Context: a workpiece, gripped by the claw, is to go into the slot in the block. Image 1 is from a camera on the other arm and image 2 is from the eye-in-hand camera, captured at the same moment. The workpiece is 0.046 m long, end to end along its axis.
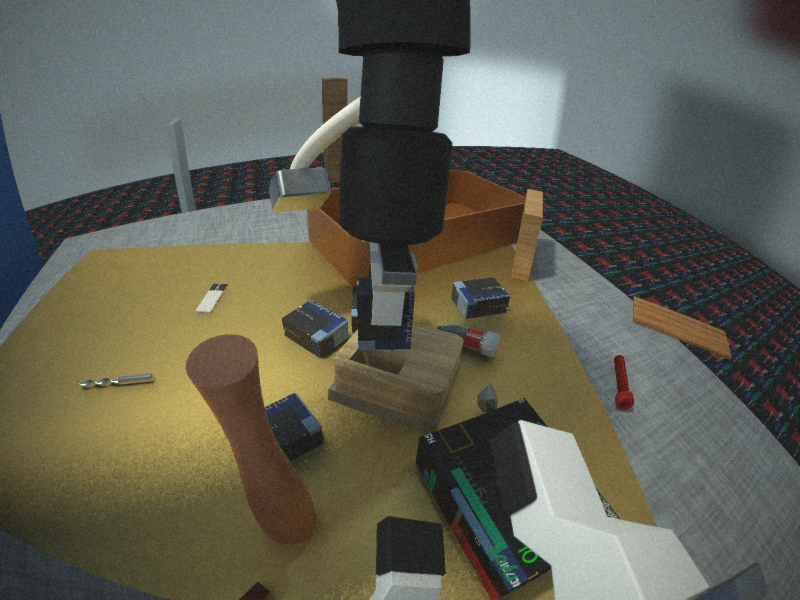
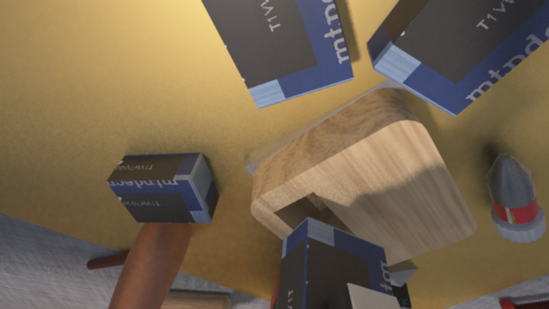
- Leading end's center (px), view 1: x=383, y=341
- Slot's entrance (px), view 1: x=378, y=358
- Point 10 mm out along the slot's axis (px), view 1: x=379, y=347
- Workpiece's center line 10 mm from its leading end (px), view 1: x=384, y=330
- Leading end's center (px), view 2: x=332, y=241
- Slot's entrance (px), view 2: x=316, y=224
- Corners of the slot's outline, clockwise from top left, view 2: x=273, y=212, x=313, y=191, x=356, y=236, x=318, y=251
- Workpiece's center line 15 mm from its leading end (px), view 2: x=334, y=278
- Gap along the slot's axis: 11.1 mm
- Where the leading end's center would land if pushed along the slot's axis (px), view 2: x=328, y=219
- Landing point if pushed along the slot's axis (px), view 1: x=382, y=354
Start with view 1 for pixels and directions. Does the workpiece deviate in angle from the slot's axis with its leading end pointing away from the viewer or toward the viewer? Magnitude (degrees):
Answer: Away, 6°
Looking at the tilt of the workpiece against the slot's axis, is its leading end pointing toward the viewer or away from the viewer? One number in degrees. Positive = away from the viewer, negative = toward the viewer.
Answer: +6
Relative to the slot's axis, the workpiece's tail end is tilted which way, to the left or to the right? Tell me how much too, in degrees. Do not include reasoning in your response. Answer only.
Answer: Left, 3°
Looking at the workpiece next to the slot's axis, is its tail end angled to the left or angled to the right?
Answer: Left
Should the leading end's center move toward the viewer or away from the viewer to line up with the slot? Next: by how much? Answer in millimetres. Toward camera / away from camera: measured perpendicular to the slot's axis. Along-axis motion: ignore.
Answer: Toward, 5.5 mm
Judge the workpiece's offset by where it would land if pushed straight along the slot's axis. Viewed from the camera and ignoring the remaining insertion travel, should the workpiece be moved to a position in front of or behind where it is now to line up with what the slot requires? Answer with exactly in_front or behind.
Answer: in_front
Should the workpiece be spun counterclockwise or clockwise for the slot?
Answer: Clockwise
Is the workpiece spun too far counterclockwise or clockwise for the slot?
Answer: Counterclockwise
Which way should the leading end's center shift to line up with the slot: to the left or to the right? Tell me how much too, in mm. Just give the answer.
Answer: Left, 2.4 mm
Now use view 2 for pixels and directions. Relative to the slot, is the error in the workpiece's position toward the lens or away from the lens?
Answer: Toward the lens
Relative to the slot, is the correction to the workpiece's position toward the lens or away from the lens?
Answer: Away from the lens
